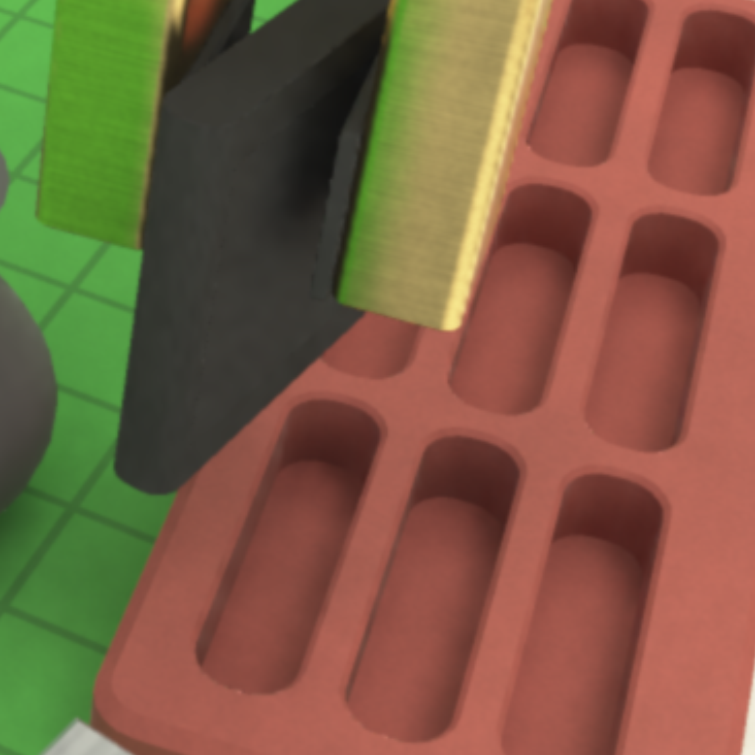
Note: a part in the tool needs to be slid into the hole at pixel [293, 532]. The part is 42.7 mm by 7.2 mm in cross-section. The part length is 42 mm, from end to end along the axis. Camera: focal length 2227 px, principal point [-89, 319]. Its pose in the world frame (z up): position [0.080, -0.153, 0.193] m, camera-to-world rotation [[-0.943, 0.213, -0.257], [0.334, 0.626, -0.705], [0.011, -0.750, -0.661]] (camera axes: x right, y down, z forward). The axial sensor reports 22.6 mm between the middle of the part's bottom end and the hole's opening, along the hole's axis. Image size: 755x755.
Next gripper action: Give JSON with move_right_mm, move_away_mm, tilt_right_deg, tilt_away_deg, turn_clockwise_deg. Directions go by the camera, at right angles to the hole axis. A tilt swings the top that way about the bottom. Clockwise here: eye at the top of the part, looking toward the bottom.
{"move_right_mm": 7.4, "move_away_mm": 2.2, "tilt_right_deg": -1, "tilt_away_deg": -4, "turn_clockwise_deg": -16}
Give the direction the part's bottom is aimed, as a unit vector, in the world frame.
[0.06, 0.05, -1.00]
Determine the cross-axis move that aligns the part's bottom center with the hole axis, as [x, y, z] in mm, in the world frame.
[-7.5, 2.2, 0.0]
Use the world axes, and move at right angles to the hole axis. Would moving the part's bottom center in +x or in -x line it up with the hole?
-x
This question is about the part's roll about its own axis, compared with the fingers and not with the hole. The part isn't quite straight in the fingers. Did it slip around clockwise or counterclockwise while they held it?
It slipped around clockwise, 16 degrees.
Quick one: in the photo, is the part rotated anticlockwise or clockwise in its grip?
It's rotated clockwise in its grip.
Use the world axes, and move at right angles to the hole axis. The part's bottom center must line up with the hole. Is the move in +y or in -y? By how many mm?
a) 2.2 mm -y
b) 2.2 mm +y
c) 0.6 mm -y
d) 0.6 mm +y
b
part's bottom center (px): [246, 384]
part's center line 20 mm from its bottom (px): [274, 226]
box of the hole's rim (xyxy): [184, 386, 390, 701]
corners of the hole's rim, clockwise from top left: [297, 386], [390, 411], [288, 701], [184, 668]
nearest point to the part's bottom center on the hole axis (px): [320, 382]
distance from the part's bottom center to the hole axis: 7.8 mm
